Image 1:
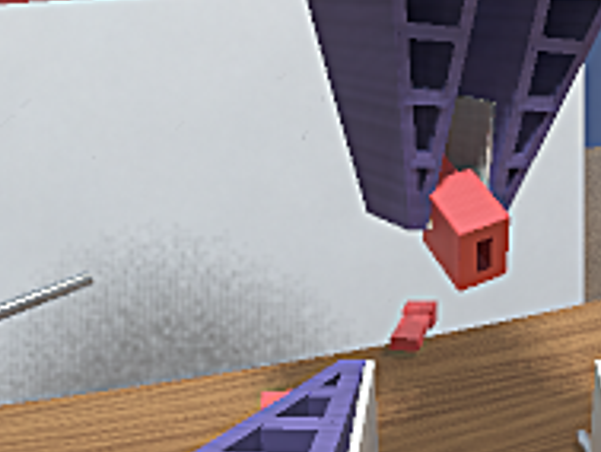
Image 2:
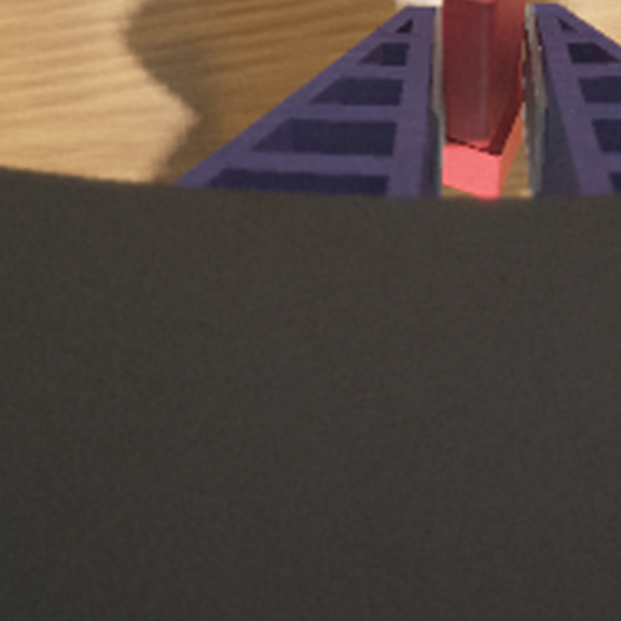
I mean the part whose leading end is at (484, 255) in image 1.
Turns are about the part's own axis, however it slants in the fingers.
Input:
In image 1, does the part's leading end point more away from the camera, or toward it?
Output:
Toward
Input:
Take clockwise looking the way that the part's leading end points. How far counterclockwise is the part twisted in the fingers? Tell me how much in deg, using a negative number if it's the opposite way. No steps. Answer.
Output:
-21.1
